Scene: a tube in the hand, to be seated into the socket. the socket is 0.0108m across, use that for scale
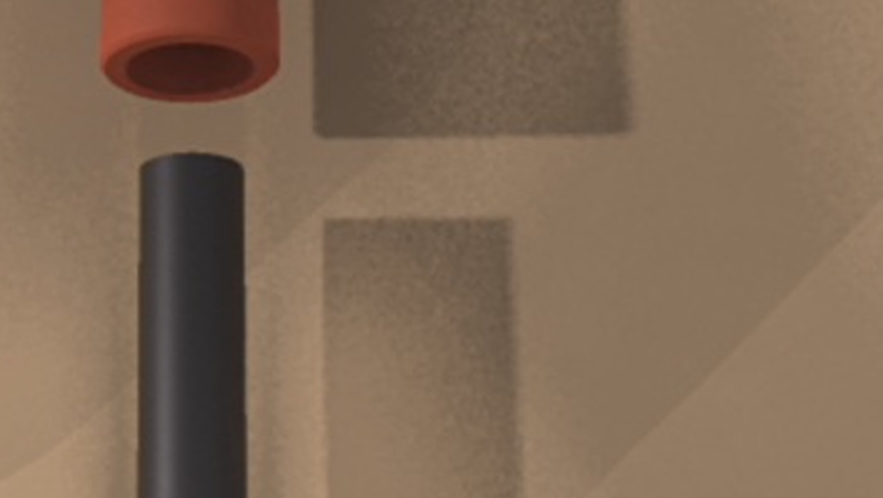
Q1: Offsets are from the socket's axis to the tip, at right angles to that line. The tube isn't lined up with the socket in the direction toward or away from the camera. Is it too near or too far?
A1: Too far
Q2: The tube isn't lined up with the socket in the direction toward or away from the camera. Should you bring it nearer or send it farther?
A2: Nearer
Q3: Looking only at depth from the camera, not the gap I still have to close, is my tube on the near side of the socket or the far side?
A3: It's on the far side.
